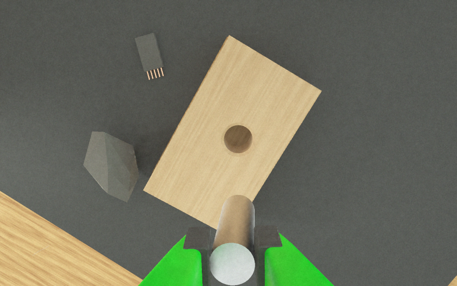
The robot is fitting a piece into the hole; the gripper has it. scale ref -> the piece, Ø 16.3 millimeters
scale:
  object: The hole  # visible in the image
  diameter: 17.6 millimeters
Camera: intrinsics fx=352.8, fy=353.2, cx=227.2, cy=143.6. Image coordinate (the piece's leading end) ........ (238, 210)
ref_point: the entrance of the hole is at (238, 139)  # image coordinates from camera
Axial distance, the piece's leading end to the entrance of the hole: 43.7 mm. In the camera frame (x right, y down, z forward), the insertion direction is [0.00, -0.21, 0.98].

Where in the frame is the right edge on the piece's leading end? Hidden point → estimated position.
(254, 210)

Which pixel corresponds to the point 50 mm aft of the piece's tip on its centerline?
(232, 260)

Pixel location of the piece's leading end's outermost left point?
(222, 209)

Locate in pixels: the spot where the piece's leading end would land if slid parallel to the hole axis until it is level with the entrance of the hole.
(236, 182)

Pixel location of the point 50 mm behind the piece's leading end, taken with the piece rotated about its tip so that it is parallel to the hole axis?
(242, 264)

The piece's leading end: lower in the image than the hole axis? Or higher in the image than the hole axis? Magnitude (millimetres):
lower, 27.3 mm

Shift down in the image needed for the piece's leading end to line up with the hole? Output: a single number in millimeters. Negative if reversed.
-27.3

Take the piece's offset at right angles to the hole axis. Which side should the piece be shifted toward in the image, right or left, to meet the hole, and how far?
Right, 1.1 mm

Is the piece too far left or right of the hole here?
left

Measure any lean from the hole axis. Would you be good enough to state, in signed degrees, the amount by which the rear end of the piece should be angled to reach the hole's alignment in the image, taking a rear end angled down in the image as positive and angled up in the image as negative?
+1.8°
